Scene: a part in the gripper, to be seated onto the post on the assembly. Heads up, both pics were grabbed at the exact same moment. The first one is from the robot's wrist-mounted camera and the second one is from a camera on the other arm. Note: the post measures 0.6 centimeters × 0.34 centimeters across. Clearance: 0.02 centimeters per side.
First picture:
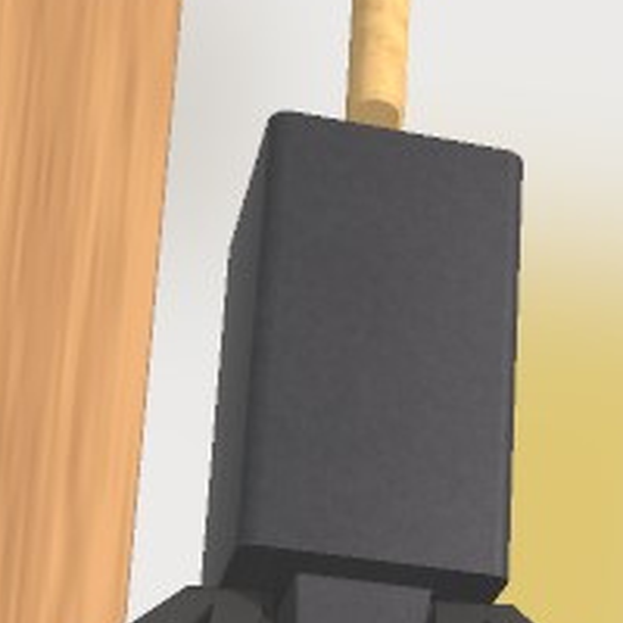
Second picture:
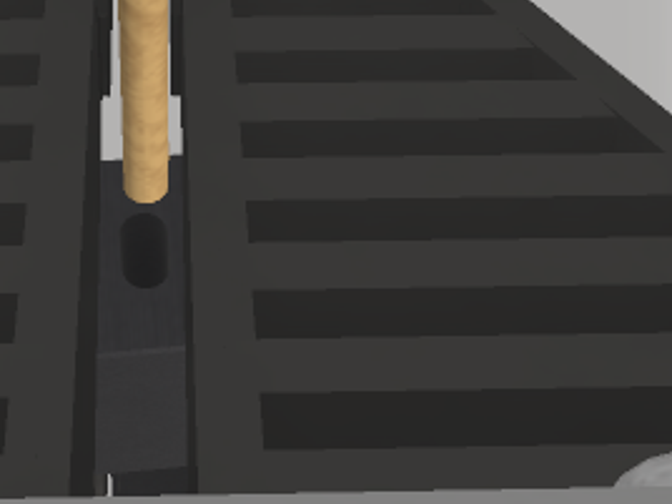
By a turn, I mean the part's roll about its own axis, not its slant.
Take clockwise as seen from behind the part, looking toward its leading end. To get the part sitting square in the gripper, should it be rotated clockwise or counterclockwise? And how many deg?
11 deg counterclockwise
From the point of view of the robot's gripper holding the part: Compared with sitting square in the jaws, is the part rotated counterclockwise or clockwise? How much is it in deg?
11 deg clockwise
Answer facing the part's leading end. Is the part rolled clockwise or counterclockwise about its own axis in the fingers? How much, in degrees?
11 deg counterclockwise
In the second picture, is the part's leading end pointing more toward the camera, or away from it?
Toward
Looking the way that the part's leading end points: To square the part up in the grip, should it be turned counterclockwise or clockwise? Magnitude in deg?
11 deg counterclockwise
